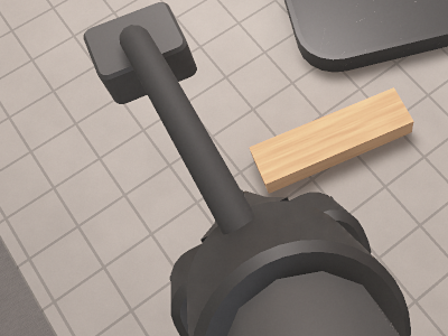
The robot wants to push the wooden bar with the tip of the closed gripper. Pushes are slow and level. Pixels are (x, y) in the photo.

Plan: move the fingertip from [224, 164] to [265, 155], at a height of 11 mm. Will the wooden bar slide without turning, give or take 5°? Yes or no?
Yes
